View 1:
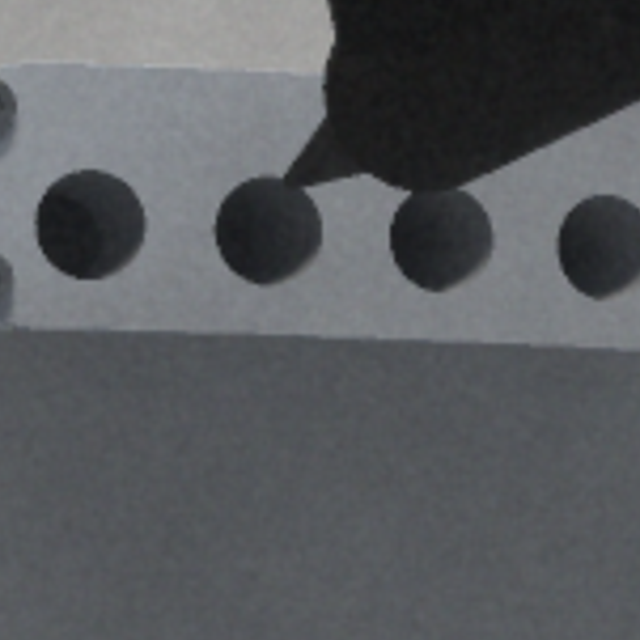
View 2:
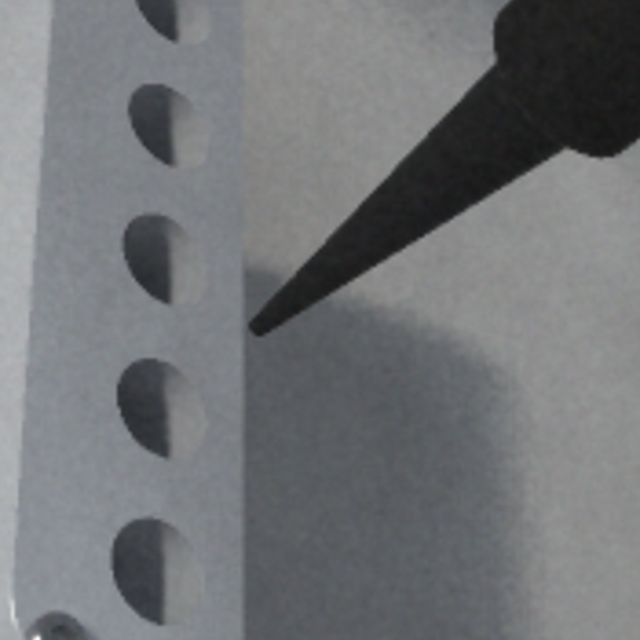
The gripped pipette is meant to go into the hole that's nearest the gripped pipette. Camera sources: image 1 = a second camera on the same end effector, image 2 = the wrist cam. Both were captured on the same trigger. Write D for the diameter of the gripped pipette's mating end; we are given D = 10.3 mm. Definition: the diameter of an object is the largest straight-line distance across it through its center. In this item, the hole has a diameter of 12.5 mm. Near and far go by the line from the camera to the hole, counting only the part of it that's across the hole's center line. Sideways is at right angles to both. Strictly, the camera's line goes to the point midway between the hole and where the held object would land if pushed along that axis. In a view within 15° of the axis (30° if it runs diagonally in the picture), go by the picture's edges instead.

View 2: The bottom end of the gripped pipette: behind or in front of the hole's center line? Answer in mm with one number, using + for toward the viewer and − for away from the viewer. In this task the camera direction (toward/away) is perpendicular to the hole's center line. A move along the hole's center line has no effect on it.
4.4

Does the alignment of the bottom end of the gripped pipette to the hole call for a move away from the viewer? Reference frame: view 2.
yes

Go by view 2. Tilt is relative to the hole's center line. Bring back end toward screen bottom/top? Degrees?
Toward screen bottom, 4°

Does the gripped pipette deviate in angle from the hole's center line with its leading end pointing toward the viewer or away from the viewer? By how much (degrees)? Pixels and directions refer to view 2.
3° away

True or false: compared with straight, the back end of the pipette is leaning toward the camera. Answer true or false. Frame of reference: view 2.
true
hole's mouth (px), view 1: (269, 231)
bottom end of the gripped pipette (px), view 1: (293, 180)
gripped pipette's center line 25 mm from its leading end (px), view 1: (351, 140)
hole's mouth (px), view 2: (162, 408)
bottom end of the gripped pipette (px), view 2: (257, 328)
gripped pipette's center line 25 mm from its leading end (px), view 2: (403, 209)
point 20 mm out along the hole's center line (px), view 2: (270, 336)
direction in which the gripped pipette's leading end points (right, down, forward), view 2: [-0.53, 0.41, 0.74]
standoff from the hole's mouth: 23.0 mm
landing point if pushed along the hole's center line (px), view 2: (131, 412)
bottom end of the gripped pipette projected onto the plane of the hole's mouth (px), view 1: (252, 193)
